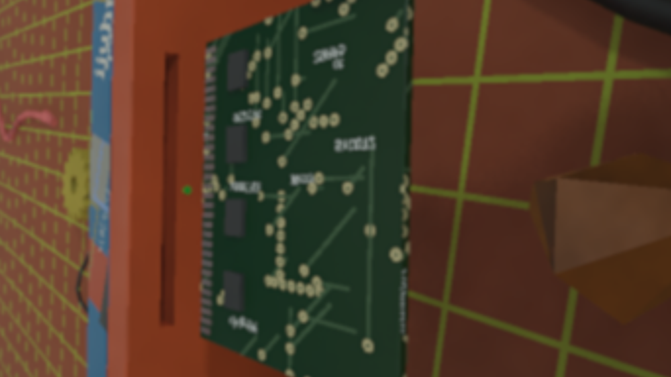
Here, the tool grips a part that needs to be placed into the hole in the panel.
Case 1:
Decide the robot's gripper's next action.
It's lined up and straight, so guide it straight in.
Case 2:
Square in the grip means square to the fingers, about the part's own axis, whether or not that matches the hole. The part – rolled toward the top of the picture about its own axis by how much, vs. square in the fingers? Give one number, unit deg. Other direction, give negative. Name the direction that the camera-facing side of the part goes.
0
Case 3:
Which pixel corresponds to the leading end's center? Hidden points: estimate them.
(205, 190)
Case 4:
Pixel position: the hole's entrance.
(169, 189)
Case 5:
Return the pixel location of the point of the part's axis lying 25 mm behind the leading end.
(283, 191)
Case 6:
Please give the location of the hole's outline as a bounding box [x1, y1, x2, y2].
[159, 52, 179, 326]
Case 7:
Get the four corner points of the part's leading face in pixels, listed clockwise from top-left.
(205, 47), (211, 48), (206, 331), (199, 332)
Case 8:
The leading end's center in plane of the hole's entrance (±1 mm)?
No
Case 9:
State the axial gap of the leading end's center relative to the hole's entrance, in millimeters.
15.7
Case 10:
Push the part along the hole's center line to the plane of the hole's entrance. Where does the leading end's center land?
(169, 189)
